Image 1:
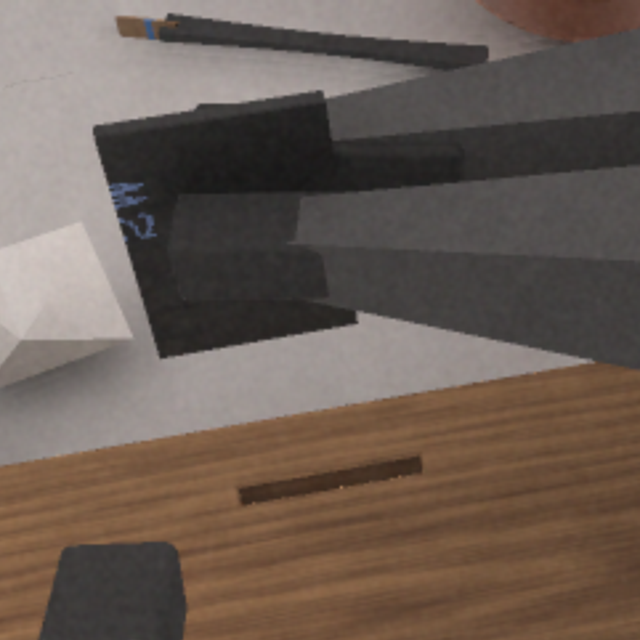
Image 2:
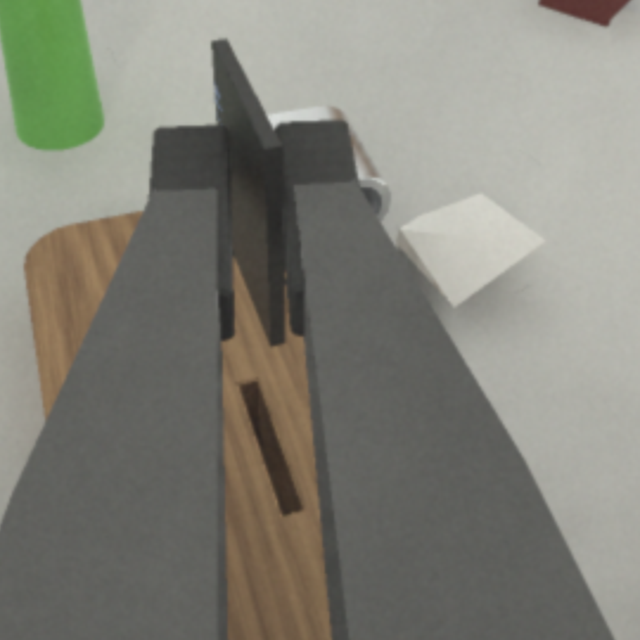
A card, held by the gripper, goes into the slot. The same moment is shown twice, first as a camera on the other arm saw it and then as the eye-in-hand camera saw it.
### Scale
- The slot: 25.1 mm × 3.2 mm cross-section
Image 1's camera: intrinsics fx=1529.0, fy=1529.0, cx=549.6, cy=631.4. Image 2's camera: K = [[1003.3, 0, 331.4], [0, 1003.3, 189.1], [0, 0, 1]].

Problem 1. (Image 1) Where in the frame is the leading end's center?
[258, 336]

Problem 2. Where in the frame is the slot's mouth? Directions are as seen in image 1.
[331, 478]

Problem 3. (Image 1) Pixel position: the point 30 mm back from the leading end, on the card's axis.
[213, 128]

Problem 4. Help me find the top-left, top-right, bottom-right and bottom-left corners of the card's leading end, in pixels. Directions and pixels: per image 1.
[158, 348], [355, 313], [358, 325], [160, 360]

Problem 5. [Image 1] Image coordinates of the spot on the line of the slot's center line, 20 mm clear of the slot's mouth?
[312, 375]

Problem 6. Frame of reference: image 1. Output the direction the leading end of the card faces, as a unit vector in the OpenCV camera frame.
[0.00, 0.57, 0.82]

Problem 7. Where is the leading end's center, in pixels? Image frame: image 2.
[252, 284]

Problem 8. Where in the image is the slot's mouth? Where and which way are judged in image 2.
[269, 442]

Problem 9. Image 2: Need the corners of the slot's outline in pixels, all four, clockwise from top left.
[238, 383], [257, 378], [303, 508], [282, 514]

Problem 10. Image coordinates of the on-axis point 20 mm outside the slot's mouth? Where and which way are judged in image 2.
[265, 352]

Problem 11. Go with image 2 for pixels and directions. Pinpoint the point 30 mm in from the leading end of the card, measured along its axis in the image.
[244, 102]

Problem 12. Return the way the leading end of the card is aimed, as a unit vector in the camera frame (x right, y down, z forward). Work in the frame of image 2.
[-0.02, 0.78, 0.63]

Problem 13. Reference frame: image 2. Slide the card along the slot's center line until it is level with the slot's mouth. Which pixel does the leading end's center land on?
[258, 415]

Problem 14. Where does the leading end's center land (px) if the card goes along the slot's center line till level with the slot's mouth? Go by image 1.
[291, 486]

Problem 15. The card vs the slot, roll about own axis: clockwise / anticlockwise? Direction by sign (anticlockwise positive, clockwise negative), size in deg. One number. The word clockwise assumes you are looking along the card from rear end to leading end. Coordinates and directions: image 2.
1

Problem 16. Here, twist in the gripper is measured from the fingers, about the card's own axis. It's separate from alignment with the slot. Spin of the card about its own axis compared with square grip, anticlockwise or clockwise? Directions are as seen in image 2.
Anticlockwise

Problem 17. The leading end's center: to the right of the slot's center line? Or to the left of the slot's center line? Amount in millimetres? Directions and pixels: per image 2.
Left, 1 mm

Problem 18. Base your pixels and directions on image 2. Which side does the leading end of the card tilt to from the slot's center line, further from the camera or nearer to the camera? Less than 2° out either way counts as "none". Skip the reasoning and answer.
none

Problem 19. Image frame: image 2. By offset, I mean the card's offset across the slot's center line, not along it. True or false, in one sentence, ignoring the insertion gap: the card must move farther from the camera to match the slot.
False, it must not move farther from the camera.

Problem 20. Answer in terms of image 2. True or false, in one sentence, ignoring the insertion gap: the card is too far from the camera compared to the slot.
True, it is too far from the camera.

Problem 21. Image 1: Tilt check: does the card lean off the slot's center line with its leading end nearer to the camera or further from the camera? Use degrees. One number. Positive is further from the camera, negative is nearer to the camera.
0

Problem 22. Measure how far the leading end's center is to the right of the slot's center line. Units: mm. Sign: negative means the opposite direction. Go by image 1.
-5
